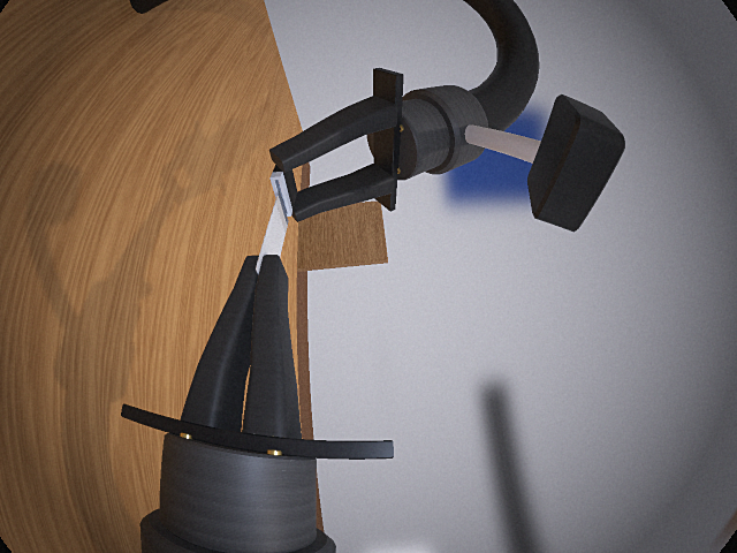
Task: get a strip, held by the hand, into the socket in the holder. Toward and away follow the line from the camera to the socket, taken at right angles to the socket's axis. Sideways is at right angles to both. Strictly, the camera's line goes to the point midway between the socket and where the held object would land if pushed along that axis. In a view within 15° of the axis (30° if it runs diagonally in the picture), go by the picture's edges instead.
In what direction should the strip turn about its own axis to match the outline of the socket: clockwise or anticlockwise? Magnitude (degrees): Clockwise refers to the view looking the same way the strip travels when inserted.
0°

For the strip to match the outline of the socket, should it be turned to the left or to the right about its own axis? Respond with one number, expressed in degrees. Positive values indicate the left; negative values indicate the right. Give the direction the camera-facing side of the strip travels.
0

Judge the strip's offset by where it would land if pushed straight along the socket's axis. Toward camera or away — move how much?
6 mm toward the camera.

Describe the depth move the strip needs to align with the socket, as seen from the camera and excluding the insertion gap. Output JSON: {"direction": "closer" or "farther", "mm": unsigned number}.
{"direction": "closer", "mm": 6}
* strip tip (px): (283, 207)
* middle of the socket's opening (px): (281, 197)
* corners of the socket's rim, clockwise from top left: (274, 180), (277, 180), (287, 213), (284, 214)
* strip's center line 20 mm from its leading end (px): (276, 231)
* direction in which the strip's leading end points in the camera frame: [-0.01, -0.81, 0.58]
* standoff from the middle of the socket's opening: 0 mm
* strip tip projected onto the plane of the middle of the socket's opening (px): (283, 206)
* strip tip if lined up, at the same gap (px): (281, 198)
